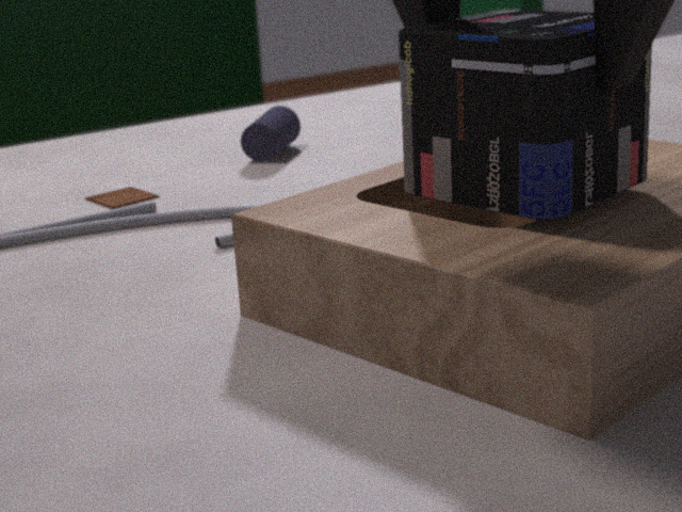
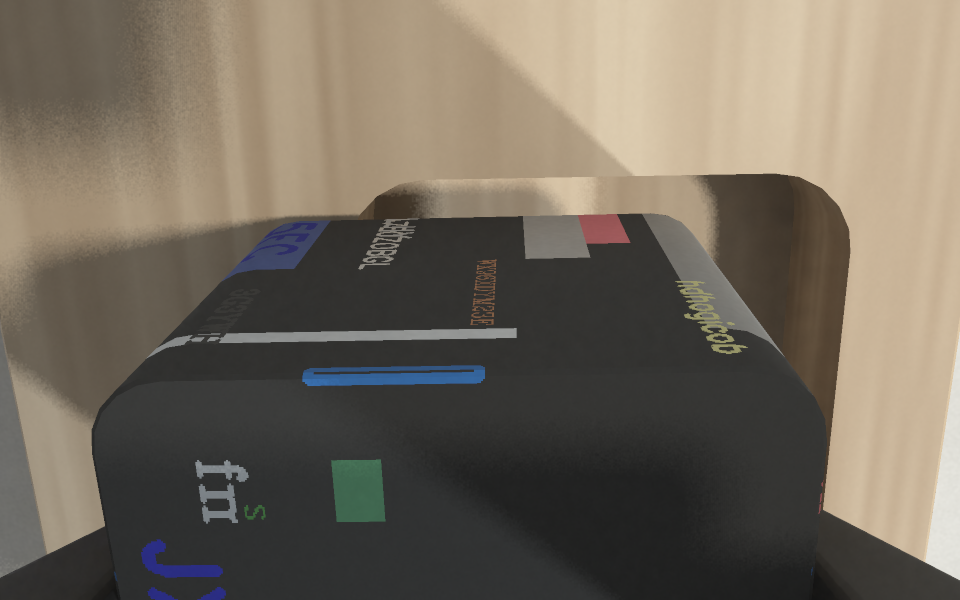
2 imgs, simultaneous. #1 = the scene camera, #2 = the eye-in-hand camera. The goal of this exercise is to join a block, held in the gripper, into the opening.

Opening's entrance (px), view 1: (485, 189)
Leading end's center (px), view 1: (525, 185)
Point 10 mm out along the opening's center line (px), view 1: (485, 155)
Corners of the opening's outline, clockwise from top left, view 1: (342, 196), (468, 155), (629, 181), (507, 232)
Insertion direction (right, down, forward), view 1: [0.06, 0.94, 0.32]
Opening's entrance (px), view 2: (594, 410)
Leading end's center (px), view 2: (480, 422)
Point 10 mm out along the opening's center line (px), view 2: (601, 448)
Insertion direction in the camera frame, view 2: [0.03, -0.32, 0.95]
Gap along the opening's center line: 3.4 mm
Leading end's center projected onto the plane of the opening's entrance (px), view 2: (481, 410)
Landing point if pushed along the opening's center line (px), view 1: (525, 196)
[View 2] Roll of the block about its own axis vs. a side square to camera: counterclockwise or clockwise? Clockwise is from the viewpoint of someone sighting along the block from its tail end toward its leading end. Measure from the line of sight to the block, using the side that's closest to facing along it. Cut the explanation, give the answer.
Counterclockwise
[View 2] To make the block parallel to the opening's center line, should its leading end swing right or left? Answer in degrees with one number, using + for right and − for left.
0
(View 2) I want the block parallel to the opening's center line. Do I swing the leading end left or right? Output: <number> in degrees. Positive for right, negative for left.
0
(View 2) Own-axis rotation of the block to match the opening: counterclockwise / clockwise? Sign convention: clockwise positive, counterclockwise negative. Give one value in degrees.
0
